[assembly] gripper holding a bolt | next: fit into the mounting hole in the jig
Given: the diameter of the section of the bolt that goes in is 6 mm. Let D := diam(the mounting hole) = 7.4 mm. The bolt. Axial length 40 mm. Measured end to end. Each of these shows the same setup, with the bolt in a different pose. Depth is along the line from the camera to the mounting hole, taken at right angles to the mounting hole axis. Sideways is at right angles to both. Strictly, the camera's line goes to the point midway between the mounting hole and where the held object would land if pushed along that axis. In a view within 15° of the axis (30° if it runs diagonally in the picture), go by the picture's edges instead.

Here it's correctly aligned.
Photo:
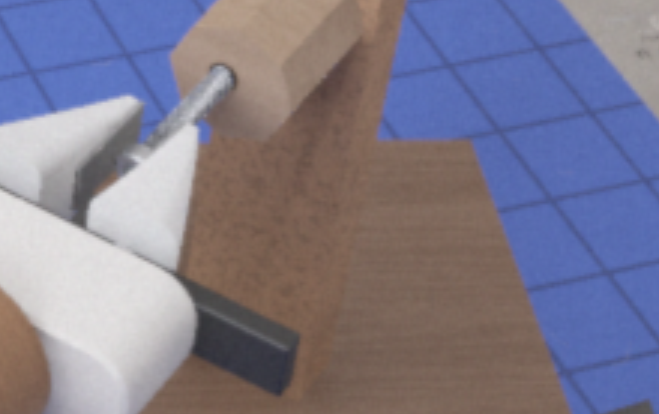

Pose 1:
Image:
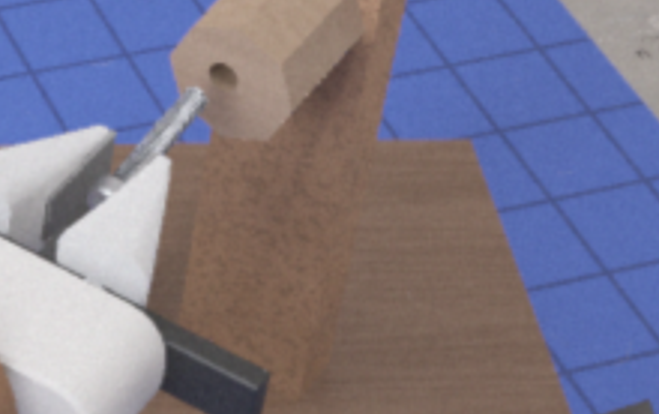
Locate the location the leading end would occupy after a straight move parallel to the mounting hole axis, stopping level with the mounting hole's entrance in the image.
(219, 72)
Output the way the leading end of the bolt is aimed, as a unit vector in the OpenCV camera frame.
[0.56, -0.54, 0.62]

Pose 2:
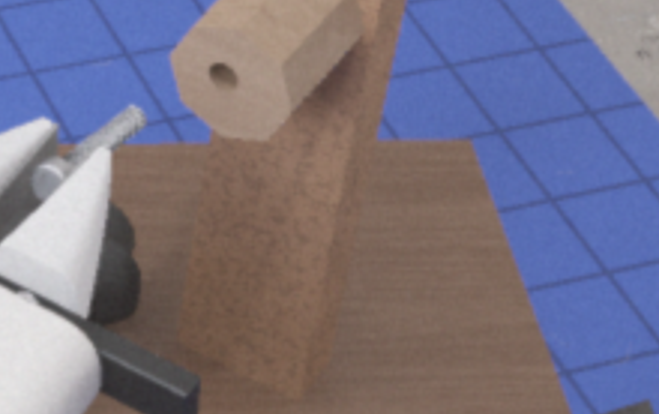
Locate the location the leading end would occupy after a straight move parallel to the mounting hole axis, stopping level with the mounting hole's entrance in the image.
(154, 98)
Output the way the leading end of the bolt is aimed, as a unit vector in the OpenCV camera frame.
[0.54, -0.32, 0.78]
